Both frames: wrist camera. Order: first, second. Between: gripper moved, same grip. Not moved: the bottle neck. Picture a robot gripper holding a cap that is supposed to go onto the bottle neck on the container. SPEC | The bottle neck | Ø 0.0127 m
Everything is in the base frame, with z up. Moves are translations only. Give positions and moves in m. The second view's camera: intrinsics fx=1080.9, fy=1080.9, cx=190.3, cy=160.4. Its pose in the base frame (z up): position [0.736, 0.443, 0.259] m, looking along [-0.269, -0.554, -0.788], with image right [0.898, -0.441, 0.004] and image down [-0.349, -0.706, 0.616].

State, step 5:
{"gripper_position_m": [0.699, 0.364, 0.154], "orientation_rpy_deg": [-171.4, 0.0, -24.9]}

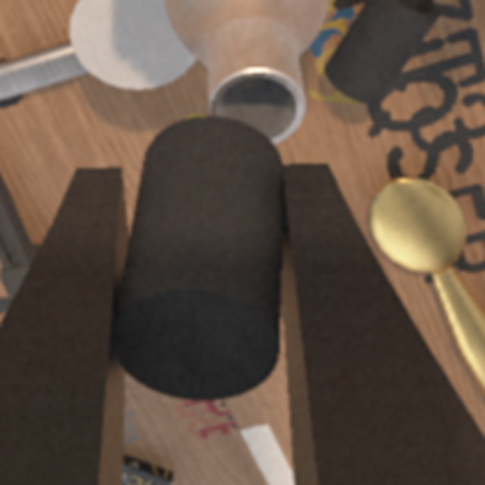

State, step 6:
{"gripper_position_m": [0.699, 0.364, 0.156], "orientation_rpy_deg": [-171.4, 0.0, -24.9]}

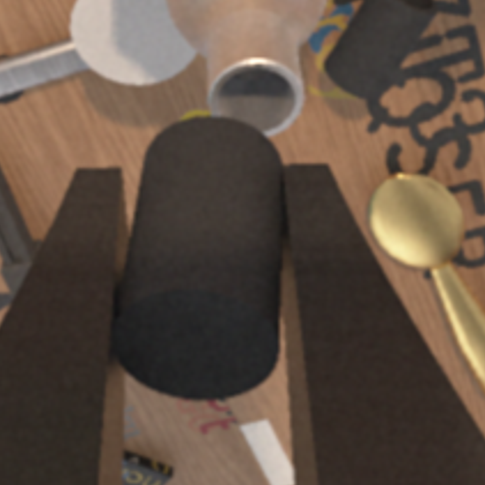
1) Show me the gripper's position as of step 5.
[0.699, 0.364, 0.154]

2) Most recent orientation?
[-171.4, 0.0, -24.9]

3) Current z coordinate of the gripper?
0.156

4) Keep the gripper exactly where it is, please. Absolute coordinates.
[0.699, 0.364, 0.156]

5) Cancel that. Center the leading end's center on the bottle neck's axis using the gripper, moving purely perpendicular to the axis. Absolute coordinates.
[0.706, 0.366, 0.156]
